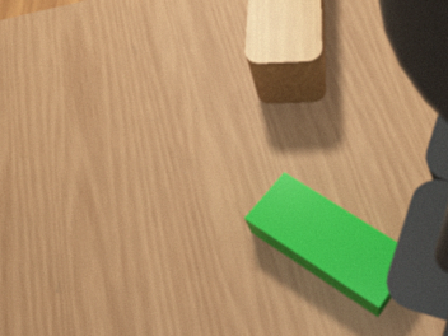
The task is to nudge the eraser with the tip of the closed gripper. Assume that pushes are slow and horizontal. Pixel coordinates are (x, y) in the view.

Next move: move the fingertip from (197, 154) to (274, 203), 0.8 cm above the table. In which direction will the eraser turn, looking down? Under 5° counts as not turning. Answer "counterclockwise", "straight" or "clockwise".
straight
